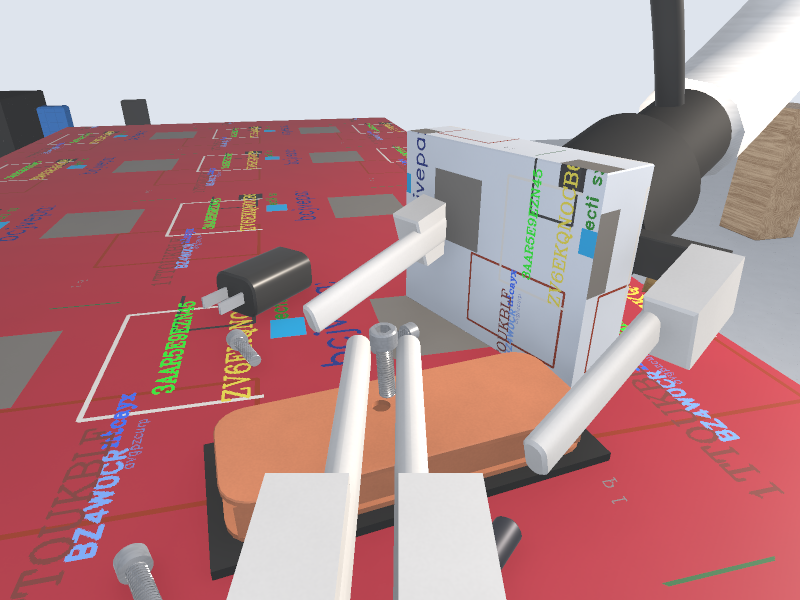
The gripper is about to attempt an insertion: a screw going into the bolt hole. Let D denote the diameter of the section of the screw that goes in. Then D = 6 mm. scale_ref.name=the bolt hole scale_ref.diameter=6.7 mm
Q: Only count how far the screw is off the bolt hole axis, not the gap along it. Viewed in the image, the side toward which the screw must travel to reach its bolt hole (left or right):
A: Left

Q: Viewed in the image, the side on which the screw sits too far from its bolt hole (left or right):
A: Right

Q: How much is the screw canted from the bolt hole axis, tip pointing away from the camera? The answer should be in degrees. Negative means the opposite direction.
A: 2.7

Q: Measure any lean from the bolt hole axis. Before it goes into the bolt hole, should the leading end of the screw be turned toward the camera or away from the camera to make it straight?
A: toward

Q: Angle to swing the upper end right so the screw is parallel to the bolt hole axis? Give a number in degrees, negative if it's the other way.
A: 2.5

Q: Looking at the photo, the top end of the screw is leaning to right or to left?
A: left

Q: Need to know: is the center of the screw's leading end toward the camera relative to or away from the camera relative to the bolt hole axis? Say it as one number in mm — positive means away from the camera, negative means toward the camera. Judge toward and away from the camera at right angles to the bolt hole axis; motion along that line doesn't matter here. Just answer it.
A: -0.8
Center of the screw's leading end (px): (387, 393)
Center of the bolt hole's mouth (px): (381, 405)
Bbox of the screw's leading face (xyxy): [379, 388, 395, 398]
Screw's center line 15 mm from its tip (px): (384, 358)
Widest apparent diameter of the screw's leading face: 16 px
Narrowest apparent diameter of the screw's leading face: 10 px
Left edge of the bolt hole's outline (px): (371, 405)
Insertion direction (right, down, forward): [0.00, 0.90, 0.44]
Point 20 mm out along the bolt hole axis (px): (380, 358)
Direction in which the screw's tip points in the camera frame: [0.04, 0.87, 0.48]
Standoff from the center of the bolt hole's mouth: 6.0 mm
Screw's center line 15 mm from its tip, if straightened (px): (386, 357)
